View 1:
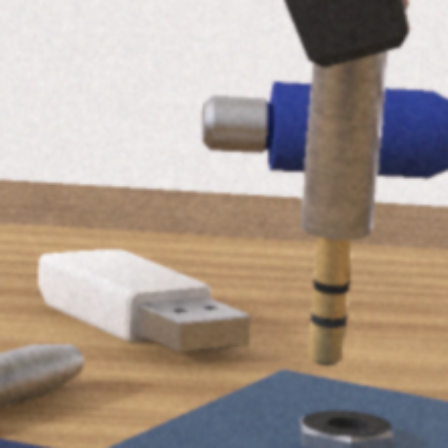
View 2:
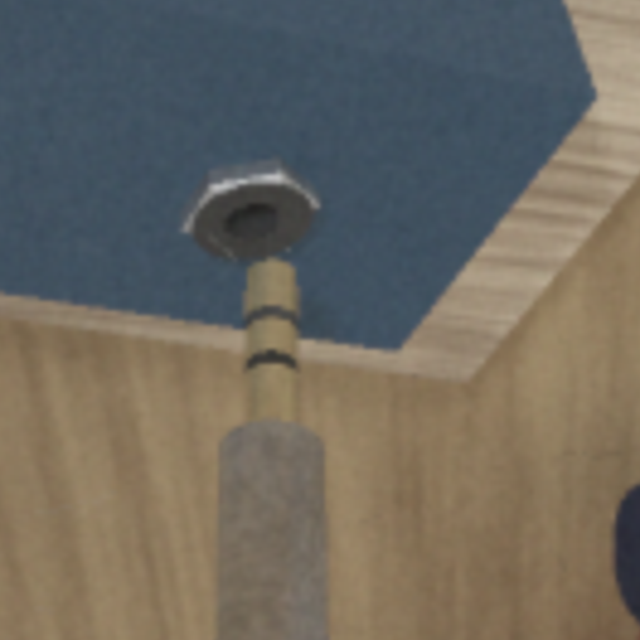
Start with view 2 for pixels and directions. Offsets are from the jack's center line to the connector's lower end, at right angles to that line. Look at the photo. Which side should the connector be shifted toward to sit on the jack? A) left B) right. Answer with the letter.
A

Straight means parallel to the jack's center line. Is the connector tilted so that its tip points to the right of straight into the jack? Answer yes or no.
yes

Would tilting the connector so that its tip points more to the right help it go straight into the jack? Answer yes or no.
no

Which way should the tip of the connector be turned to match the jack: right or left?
Left

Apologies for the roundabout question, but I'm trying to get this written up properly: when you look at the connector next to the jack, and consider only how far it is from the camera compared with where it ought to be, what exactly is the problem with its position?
It's too close to the camera

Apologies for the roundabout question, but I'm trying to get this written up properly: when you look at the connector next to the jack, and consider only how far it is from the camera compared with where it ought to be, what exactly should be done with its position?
Move it farther from the camera
